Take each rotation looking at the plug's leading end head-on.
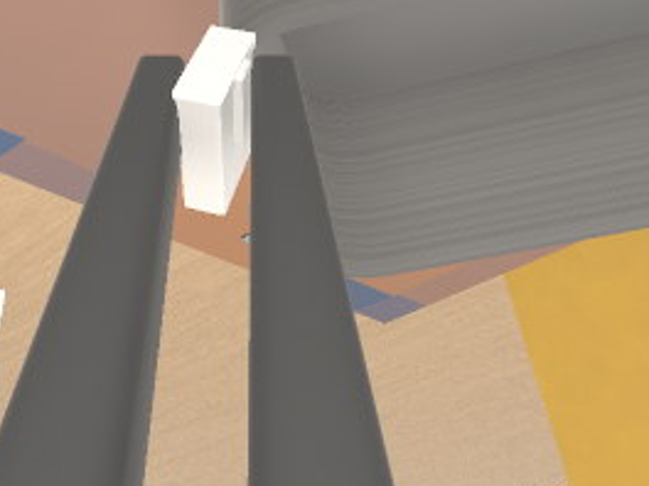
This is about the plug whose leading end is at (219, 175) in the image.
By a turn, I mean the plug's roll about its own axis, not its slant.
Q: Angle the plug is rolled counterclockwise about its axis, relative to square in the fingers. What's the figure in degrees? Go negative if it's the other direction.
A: 16.2
